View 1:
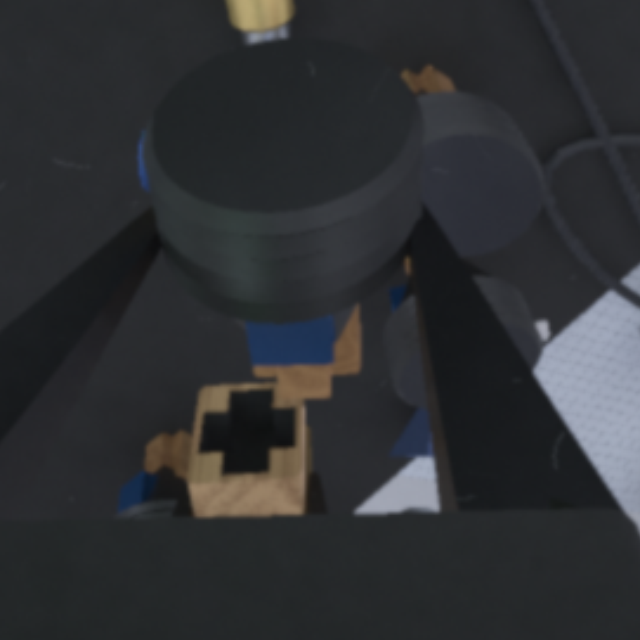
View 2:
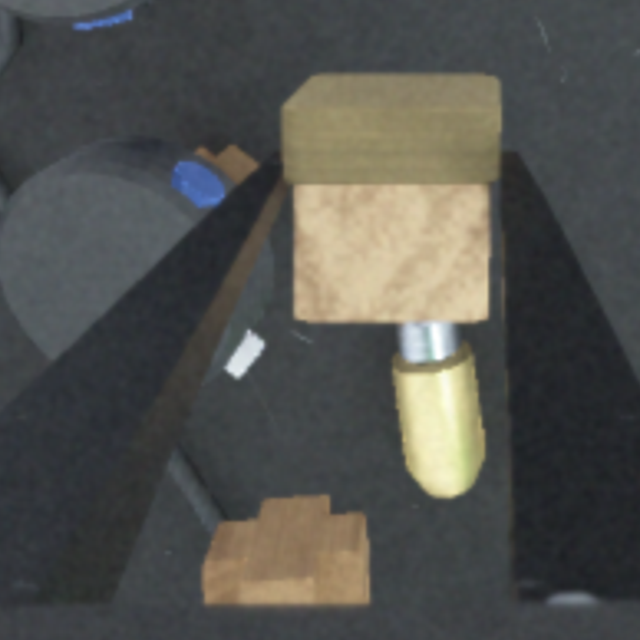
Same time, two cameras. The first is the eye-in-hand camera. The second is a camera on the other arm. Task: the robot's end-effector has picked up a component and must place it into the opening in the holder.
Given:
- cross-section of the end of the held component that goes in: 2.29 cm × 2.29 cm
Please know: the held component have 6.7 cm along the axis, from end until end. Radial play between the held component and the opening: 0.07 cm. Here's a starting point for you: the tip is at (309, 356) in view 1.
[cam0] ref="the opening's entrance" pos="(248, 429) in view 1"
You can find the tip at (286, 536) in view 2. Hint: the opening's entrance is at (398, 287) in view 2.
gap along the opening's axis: 36.1 mm

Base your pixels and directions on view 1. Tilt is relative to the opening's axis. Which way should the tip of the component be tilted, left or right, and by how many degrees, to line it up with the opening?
Left, 2 degrees

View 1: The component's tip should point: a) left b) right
a

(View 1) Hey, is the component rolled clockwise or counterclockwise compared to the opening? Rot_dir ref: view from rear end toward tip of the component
clockwise

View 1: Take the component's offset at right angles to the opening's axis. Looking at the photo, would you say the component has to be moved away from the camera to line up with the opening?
Yes

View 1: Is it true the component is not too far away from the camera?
Yes
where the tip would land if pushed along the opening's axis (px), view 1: (312, 449)
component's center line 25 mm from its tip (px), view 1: (301, 278)
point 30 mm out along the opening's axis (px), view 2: (399, 474)
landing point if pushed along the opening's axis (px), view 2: (283, 302)

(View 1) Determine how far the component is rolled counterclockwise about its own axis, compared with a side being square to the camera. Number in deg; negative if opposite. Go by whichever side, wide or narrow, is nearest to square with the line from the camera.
-8

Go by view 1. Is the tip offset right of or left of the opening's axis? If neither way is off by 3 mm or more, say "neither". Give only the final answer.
right

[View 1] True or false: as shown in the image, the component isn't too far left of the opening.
True
